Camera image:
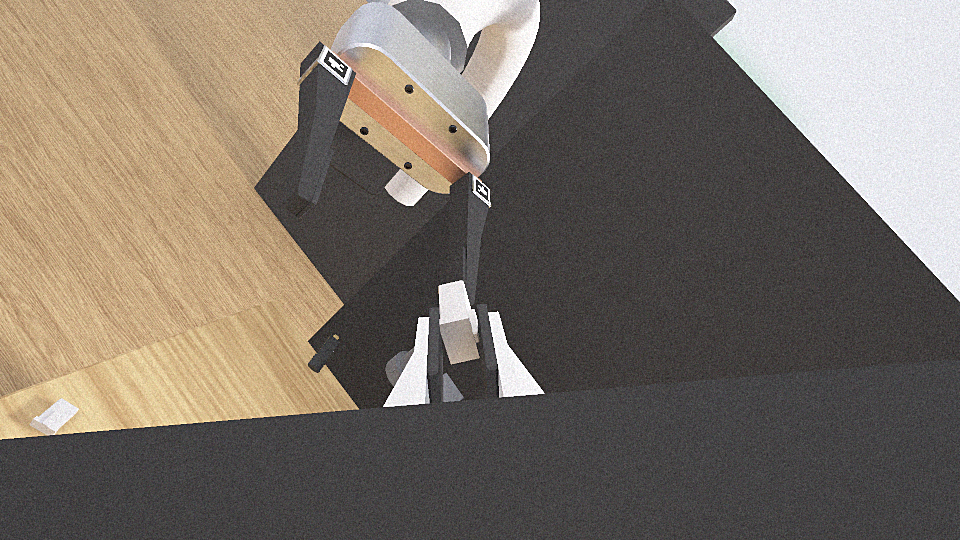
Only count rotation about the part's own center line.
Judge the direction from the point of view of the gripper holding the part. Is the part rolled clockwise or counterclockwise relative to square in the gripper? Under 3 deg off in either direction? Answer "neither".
Counterclockwise

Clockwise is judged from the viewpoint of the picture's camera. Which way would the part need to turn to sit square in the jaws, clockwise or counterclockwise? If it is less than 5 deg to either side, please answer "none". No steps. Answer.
Clockwise

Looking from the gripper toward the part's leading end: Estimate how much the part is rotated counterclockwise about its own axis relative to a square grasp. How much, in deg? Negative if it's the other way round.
10
